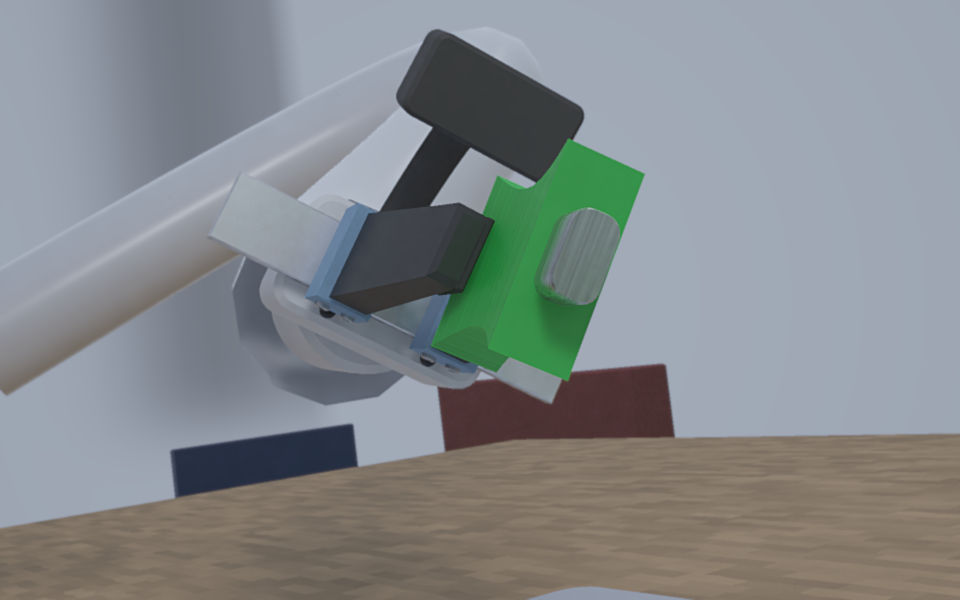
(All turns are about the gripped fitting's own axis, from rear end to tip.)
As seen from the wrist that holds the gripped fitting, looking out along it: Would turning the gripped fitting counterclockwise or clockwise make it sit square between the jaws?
Counterclockwise

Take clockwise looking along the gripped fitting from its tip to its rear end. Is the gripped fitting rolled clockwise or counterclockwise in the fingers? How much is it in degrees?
Counterclockwise, 4°

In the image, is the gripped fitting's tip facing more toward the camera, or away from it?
Toward
